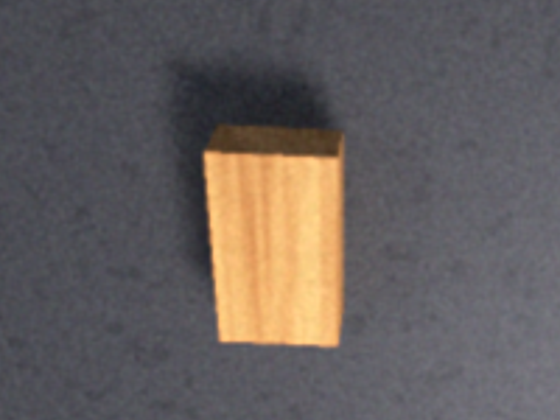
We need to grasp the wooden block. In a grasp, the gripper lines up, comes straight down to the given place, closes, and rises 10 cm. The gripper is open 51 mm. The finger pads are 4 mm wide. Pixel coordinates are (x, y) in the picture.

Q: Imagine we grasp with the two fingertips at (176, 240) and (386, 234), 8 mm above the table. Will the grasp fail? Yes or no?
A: No
